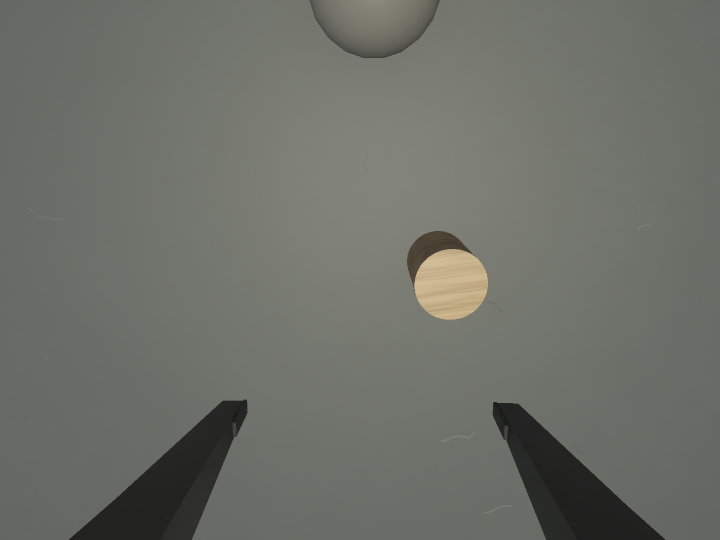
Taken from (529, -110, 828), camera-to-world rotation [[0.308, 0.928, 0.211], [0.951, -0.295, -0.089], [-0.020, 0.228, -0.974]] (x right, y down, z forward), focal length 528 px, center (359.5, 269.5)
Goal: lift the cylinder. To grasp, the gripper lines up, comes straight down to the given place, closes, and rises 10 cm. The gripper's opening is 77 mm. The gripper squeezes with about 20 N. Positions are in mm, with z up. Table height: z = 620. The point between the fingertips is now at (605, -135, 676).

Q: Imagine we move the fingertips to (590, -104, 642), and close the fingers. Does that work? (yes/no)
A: no
